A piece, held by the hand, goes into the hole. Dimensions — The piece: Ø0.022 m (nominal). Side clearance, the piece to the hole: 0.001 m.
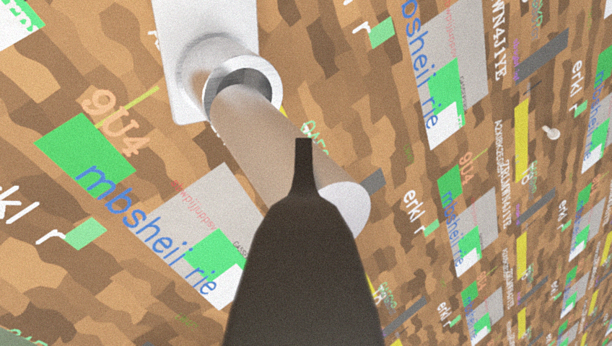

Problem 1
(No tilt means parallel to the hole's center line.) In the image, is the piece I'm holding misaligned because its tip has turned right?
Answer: Yes

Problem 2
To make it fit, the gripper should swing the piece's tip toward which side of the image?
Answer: Left

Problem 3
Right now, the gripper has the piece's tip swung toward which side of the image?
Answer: Right

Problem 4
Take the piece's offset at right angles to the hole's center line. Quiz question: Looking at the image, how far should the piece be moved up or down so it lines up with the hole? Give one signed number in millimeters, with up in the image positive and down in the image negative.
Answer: +2.4 mm

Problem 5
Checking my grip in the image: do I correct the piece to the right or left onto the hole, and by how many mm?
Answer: Right, 5.6 mm

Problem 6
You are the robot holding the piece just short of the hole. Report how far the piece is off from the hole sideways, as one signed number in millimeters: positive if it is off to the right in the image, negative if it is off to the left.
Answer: -5.6 mm

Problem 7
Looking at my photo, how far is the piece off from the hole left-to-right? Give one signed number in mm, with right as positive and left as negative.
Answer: -5.6 mm
